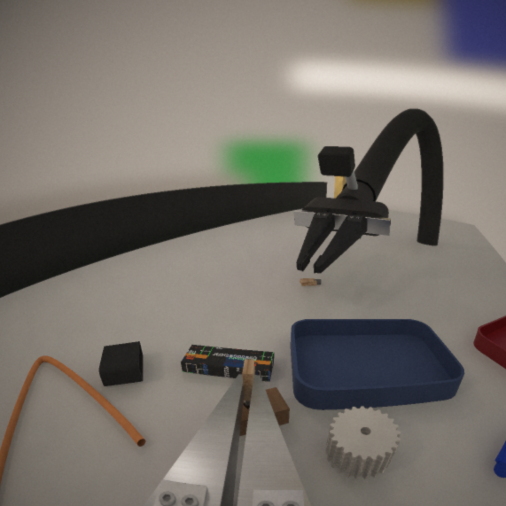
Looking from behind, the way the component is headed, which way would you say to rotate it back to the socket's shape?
Counterclockwise.
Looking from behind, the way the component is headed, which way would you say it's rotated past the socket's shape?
Clockwise.
